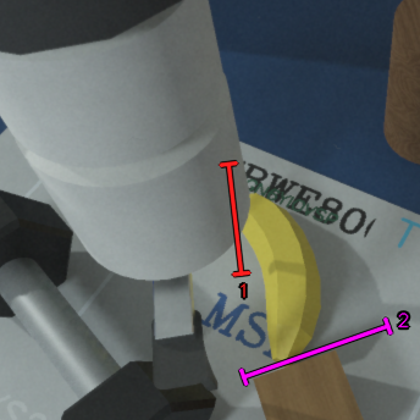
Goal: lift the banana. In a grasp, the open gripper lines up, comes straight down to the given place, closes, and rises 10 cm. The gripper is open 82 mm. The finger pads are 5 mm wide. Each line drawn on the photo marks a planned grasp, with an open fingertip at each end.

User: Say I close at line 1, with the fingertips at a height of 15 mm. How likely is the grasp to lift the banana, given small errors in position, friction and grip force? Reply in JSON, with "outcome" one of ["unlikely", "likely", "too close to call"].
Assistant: {"outcome": "unlikely"}
